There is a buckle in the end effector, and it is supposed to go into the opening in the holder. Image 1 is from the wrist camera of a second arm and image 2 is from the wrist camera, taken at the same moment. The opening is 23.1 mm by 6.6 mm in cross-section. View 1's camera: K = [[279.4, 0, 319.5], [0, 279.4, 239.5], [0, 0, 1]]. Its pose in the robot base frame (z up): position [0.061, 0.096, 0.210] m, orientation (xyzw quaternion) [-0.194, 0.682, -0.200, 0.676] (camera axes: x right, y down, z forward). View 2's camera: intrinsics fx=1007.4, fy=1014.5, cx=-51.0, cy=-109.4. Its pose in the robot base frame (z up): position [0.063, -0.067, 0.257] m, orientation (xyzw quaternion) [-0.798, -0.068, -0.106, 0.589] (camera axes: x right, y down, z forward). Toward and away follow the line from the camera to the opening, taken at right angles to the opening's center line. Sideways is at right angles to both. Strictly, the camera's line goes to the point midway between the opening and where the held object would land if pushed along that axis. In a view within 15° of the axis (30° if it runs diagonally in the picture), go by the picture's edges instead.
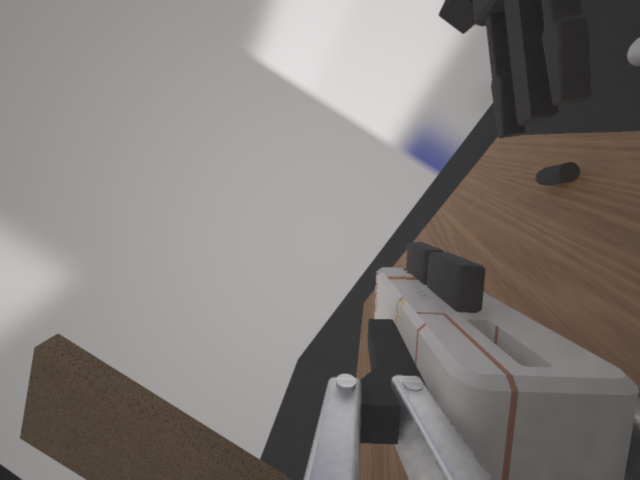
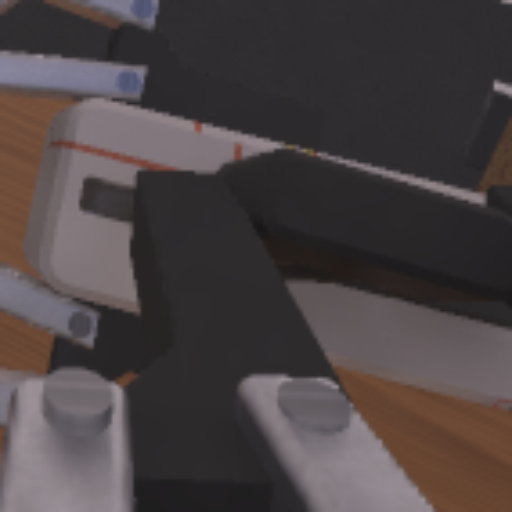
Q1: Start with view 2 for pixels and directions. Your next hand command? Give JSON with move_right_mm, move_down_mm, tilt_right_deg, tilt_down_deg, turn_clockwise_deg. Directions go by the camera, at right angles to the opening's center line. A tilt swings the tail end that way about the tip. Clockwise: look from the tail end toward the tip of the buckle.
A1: {"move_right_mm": 0.8, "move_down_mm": -2.1, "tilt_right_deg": -8, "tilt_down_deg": 6, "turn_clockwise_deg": -1}

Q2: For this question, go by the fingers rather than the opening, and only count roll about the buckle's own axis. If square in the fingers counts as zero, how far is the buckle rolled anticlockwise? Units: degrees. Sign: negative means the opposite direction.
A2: -12
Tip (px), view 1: (537, 120)
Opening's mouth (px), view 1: (502, 339)
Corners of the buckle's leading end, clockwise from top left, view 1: (497, 138), (561, 100), (593, 96), (520, 135)
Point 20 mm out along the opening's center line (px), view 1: (511, 257)
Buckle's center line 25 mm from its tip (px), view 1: (524, 5)
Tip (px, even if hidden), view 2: (212, 240)
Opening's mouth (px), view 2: (142, 207)
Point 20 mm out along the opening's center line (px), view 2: (167, 213)
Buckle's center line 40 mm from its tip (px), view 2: (374, 225)
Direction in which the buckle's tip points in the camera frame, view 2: [-0.16, 0.35, 0.92]
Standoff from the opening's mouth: 5.0 cm
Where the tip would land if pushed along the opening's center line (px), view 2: (138, 220)
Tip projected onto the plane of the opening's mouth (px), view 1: (513, 340)
